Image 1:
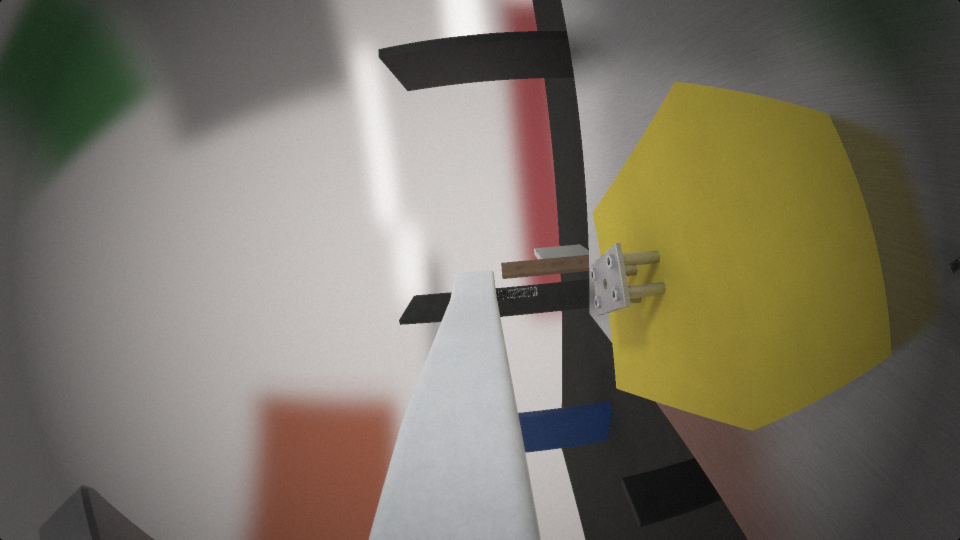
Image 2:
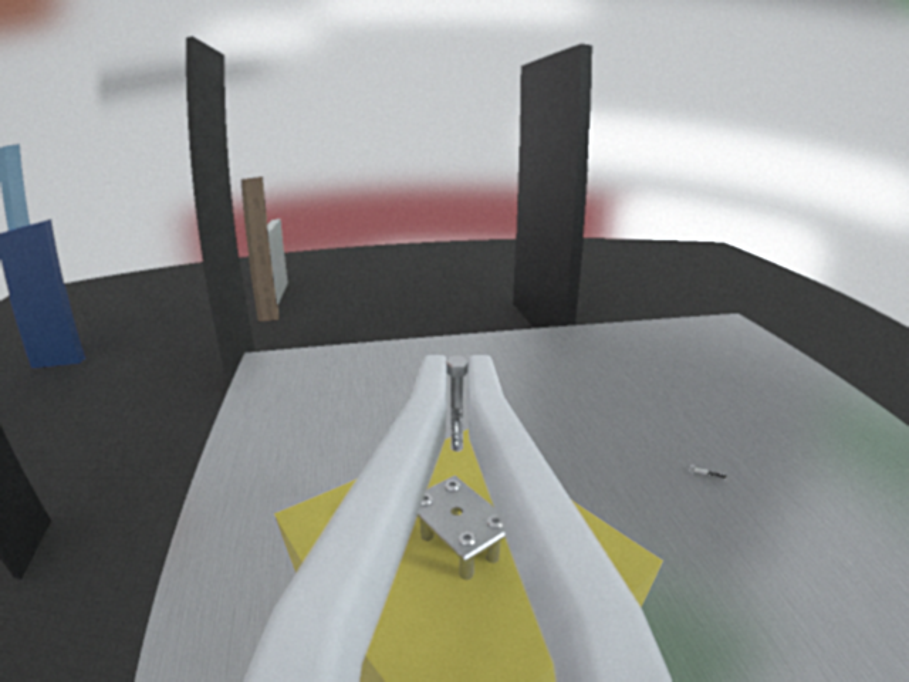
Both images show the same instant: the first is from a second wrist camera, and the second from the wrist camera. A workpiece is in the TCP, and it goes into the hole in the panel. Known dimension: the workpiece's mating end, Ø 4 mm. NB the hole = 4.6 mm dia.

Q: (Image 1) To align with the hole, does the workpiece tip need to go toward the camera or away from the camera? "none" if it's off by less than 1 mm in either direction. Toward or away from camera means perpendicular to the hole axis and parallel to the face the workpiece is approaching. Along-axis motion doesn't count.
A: none
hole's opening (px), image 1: (605, 284)
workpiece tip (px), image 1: (536, 291)
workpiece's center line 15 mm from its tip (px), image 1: (499, 294)
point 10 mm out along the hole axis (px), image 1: (582, 286)
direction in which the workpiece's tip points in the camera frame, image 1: [1.00, -0.09, -0.04]
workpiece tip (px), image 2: (456, 448)
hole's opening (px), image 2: (456, 511)
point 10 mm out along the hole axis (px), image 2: (456, 491)
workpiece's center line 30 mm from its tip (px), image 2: (456, 366)
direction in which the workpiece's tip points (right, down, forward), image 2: [-0.01, 0.90, 0.43]
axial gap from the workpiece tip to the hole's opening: 29 mm
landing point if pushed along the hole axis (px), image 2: (456, 511)
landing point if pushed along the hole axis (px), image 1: (605, 284)
